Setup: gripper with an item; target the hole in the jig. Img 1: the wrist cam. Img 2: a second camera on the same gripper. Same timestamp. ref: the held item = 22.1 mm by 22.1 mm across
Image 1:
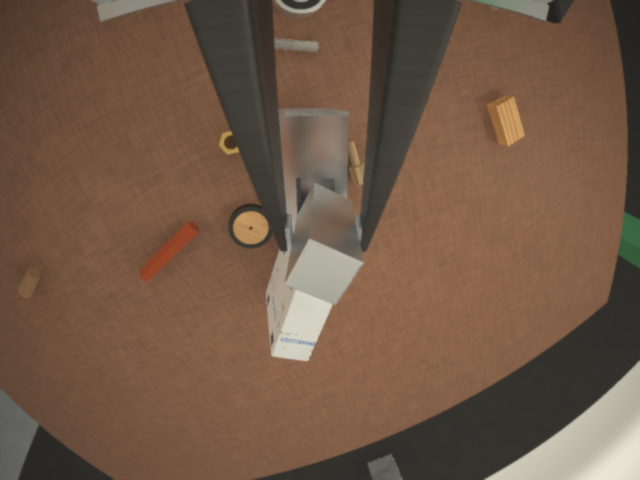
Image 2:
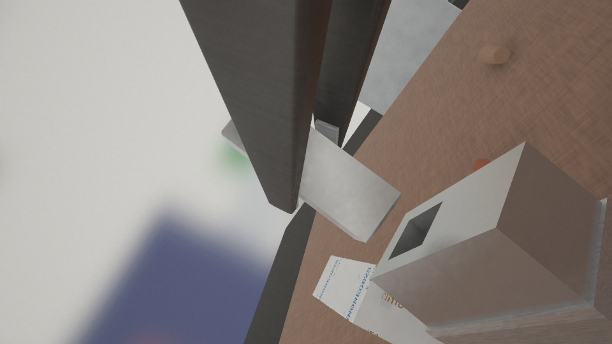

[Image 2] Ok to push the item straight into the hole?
No. Swing the item's rear end 3° up in the image, pivoting on its tip. Turn it 27° counterclockwise, as seen from its rear end. Move the item 5 mm up in the image and 1 mm away from the camera. Then push it straight in.
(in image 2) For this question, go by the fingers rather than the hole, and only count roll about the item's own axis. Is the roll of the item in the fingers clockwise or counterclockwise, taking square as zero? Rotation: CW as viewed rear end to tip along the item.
clockwise
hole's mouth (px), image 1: (315, 196)
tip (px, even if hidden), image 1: (323, 207)
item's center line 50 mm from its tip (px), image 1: (323, 253)
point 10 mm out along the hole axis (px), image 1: (314, 201)
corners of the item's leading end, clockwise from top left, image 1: (315, 184), (348, 200), (331, 229), (299, 215)
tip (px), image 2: (378, 219)
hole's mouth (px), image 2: (414, 231)
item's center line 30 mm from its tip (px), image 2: (316, 172)
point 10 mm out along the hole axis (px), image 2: (394, 214)
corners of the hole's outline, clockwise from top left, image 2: (409, 220), (443, 201), (421, 244), (387, 260)
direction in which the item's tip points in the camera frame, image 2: [0.80, 0.60, -0.04]
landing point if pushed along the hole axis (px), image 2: (406, 242)
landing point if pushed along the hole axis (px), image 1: (324, 199)
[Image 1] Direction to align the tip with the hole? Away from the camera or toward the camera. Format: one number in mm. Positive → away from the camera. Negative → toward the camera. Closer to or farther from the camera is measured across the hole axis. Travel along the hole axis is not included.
-1
